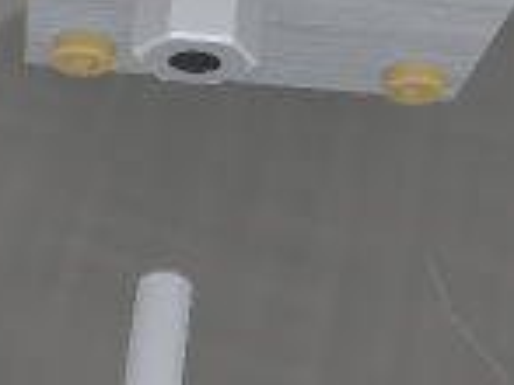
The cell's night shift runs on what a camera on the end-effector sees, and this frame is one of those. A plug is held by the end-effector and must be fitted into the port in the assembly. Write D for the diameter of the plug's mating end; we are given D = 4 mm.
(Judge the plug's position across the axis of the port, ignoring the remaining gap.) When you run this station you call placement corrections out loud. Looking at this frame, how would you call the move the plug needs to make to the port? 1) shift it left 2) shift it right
2
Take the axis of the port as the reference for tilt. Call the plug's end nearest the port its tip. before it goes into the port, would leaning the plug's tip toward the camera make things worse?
no
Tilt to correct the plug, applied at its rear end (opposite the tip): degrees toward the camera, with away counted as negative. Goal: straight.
-9°
